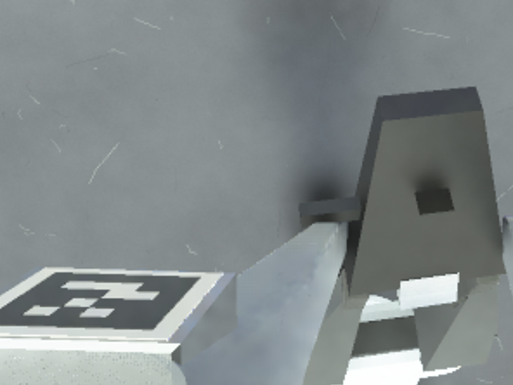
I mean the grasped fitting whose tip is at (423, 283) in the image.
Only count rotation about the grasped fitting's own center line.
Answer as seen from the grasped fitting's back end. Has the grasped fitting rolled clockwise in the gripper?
No
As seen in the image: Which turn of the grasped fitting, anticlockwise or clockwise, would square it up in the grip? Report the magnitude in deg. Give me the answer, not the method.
Clockwise, 12 degrees
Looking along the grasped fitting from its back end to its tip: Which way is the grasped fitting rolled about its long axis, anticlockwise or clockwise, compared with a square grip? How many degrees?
Anticlockwise, 12 degrees
